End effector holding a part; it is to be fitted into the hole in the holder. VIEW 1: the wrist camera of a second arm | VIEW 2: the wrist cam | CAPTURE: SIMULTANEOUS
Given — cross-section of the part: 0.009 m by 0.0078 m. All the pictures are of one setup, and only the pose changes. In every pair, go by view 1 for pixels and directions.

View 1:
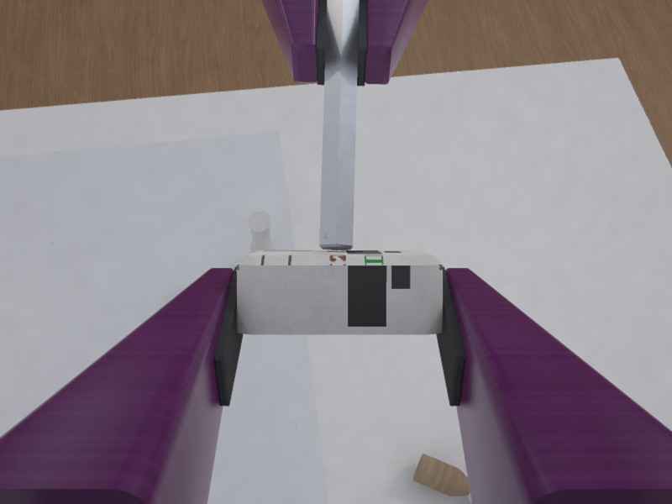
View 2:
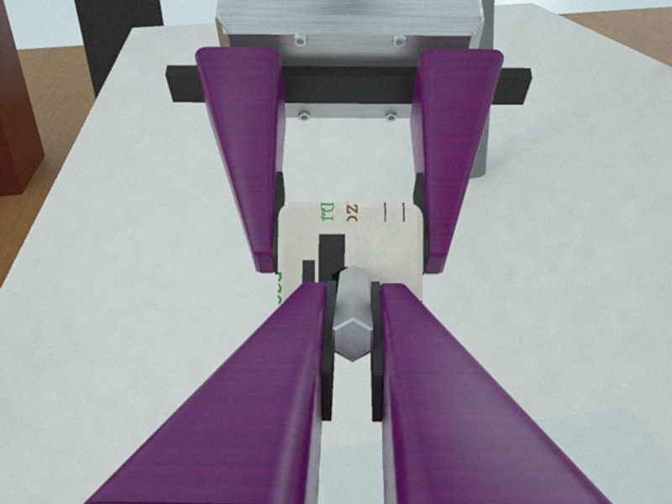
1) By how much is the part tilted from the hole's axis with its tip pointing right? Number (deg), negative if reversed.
-1.6

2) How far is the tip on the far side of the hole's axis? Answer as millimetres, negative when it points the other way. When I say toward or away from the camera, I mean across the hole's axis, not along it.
-1
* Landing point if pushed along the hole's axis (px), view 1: (336, 251)

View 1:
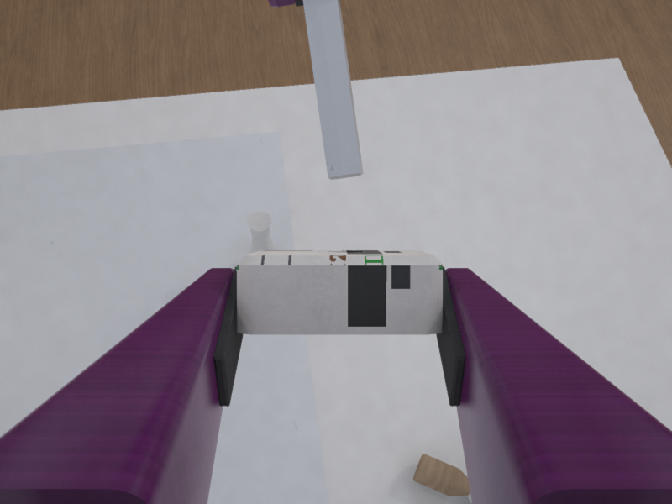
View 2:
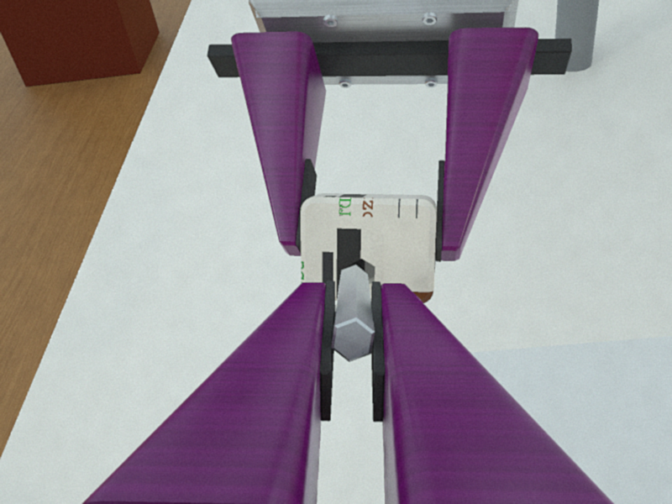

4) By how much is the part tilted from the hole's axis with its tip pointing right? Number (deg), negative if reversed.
8.0

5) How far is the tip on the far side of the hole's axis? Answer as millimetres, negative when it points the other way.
-2
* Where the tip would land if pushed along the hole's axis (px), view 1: (346, 251)
